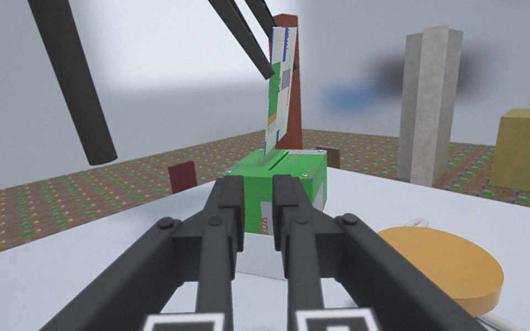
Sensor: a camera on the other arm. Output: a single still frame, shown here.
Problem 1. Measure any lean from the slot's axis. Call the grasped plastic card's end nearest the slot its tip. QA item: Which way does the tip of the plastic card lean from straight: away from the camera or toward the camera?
The tip leans 11.0° away from the camera.
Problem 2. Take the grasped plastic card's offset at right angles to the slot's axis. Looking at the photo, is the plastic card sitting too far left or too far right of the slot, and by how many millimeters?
Too far left, 2.2 mm
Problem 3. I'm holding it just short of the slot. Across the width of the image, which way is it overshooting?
To the left.
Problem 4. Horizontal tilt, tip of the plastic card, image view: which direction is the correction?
Right
